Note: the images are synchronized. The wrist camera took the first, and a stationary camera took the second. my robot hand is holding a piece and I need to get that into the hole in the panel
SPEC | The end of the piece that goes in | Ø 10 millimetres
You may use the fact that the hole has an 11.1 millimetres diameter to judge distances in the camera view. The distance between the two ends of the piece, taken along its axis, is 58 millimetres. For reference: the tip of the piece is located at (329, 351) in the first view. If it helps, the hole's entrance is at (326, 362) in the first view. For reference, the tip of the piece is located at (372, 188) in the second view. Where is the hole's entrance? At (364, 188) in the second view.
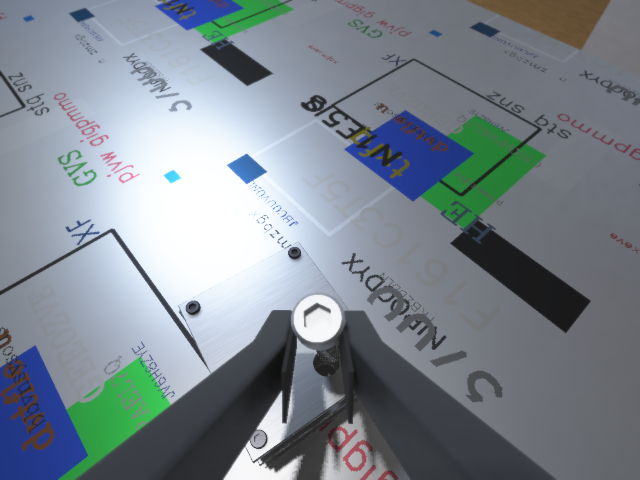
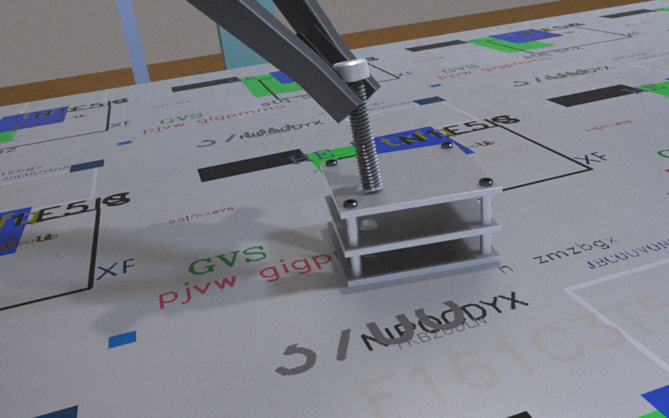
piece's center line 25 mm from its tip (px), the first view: (325, 340)
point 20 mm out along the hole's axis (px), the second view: (361, 148)
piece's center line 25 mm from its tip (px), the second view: (362, 136)
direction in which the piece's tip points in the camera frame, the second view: [0.19, 0.94, 0.29]
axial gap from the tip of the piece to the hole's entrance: 0.0009 m
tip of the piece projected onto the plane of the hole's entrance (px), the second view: (372, 190)
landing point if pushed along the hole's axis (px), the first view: (329, 351)

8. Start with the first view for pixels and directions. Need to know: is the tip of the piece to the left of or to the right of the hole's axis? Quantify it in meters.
0.0010 m right

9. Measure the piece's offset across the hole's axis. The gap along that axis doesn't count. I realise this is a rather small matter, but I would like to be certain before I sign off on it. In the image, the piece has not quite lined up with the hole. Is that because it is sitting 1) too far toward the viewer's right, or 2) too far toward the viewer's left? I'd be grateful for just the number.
1

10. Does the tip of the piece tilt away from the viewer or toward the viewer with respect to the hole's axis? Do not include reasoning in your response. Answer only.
away

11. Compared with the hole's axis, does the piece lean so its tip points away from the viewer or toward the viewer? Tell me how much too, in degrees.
9° away

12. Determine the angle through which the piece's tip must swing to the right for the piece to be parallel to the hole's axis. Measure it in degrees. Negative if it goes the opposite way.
-4

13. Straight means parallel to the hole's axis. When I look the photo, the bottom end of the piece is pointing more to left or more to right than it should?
right

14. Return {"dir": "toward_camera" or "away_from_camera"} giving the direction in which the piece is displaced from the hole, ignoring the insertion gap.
{"dir": "away_from_camera"}

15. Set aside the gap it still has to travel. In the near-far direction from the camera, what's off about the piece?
It's too far from the camera.

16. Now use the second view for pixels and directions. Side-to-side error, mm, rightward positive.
3.6 mm

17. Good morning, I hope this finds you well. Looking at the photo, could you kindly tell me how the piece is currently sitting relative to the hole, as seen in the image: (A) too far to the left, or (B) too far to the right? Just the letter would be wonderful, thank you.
B

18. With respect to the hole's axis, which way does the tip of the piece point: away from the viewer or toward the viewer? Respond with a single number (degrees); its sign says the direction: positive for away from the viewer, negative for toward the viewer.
-8

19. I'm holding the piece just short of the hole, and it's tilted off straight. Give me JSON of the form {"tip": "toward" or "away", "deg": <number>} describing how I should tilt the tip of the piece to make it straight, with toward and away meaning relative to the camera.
{"tip": "away", "deg": 8}
